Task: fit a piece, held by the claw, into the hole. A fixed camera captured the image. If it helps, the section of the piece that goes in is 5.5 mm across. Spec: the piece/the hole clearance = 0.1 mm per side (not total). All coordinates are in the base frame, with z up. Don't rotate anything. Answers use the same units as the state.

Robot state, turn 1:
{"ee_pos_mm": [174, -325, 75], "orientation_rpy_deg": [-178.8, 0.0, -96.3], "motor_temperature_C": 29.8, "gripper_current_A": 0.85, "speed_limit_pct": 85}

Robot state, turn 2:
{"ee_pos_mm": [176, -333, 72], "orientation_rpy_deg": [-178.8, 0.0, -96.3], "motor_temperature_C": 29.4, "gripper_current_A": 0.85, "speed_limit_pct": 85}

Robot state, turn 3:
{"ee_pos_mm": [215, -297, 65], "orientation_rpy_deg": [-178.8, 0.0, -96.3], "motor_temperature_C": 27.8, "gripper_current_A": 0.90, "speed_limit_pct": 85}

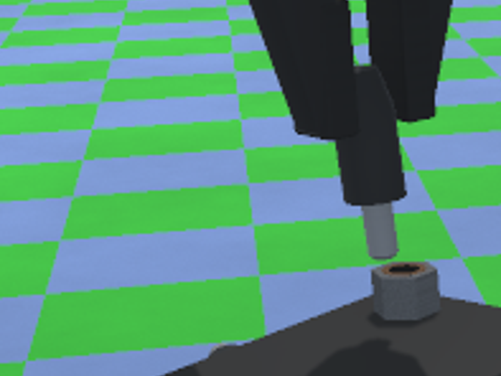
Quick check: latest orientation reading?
[-178.8, 0.0, -96.3]

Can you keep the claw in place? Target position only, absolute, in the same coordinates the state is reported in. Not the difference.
[215, -297, 65]
